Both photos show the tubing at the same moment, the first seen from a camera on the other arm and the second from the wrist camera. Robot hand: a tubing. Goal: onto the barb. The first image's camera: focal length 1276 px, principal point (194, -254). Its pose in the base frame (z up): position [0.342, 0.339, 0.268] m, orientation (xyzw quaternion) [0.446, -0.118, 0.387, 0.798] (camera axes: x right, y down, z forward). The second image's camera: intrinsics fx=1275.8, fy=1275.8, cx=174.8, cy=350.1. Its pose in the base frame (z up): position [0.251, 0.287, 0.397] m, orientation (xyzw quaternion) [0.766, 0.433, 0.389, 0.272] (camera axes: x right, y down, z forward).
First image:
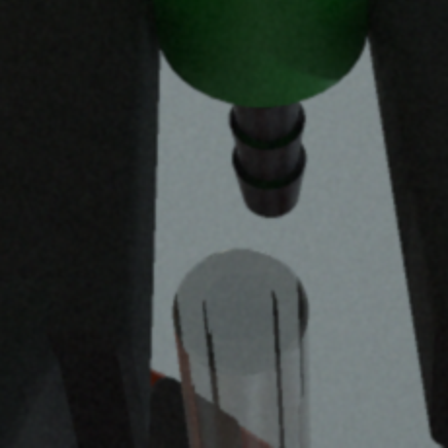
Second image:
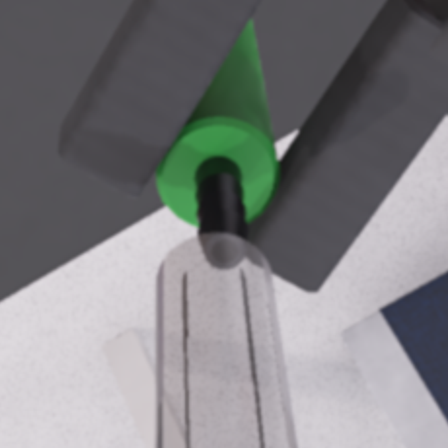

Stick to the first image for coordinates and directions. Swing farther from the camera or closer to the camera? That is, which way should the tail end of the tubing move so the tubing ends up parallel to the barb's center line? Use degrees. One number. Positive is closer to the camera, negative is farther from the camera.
0

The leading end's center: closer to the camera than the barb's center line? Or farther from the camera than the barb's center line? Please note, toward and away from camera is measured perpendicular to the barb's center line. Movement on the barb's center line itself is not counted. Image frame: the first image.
Closer
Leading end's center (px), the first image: (240, 306)
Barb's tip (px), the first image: (270, 193)
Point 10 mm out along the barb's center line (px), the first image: (275, 285)
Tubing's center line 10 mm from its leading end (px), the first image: (246, 387)
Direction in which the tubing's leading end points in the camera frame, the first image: [-0.07, -0.82, -0.57]
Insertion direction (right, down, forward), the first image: [-0.07, -0.82, -0.57]
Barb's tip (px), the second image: (224, 251)
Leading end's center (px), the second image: (213, 283)
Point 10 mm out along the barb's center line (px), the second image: (230, 312)
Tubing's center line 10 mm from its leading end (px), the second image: (218, 353)
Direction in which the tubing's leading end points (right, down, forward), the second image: [-0.01, -0.54, 0.84]
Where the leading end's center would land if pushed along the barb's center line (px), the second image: (209, 225)
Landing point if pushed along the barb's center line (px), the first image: (232, 215)
